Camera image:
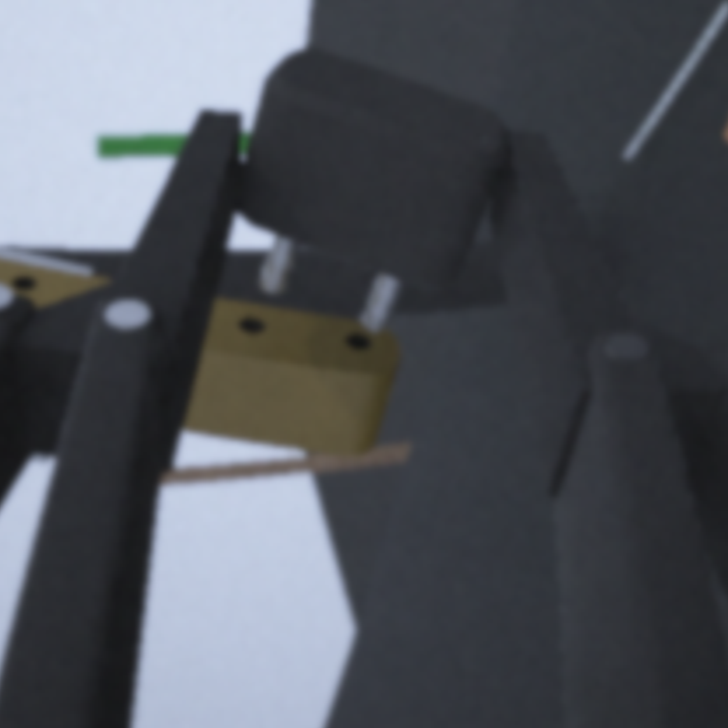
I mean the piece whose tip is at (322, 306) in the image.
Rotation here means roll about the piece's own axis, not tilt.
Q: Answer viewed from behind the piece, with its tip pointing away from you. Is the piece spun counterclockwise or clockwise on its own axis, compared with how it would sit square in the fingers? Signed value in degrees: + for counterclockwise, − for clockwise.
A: -11

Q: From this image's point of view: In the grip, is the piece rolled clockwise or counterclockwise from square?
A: clockwise
